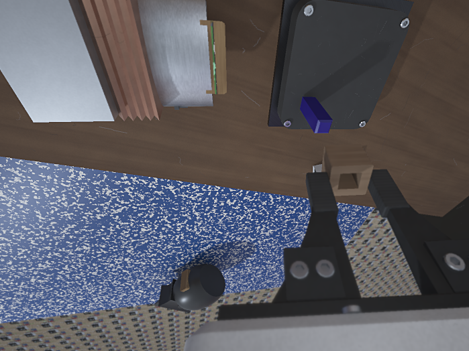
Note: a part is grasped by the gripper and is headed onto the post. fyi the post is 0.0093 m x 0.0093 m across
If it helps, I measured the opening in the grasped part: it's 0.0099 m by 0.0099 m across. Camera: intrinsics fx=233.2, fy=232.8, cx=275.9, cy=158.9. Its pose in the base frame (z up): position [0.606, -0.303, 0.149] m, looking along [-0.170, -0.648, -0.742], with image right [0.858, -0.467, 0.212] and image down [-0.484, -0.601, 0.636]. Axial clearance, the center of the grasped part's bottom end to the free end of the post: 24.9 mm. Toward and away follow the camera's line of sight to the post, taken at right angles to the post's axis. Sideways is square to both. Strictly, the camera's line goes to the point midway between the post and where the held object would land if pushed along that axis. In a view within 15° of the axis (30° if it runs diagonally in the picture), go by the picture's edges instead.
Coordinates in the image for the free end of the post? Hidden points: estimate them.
(324, 127)
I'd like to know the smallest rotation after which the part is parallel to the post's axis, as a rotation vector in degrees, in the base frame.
[8, 7, 0]
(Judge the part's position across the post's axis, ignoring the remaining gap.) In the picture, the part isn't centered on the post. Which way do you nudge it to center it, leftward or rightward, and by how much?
Rightward, 2.2 mm
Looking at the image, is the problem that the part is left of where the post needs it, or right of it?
It's left of it.
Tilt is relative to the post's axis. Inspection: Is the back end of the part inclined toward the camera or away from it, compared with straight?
The back end is inclined 9° toward the camera.
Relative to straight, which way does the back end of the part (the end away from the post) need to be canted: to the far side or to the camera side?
Far side
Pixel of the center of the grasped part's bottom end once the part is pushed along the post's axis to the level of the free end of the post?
(323, 133)
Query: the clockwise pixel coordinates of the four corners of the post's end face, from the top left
(320, 122), (331, 122), (328, 132), (317, 132)
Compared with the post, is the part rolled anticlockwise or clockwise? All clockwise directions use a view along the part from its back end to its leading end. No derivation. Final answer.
anticlockwise
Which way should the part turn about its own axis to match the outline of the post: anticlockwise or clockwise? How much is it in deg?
9° clockwise
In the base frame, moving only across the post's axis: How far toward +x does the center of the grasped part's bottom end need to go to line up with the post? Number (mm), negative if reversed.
+1.9
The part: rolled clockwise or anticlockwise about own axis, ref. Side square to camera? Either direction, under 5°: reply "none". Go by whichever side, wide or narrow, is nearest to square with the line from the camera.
clockwise
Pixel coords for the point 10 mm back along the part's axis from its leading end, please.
(345, 171)
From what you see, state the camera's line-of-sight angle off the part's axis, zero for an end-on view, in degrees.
40
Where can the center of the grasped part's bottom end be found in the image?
(340, 159)
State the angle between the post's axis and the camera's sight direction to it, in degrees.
40
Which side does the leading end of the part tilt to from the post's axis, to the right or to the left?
right
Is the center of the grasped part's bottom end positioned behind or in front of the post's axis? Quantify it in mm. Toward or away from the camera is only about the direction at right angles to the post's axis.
3.0 mm behind
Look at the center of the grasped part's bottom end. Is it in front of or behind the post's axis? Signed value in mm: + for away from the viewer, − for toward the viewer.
+3.0
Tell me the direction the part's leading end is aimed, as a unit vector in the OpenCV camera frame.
[-0.03, -0.60, 0.80]
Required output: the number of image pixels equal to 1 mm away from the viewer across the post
1.3
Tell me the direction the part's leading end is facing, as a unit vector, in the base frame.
[0.13, -0.14, -0.98]
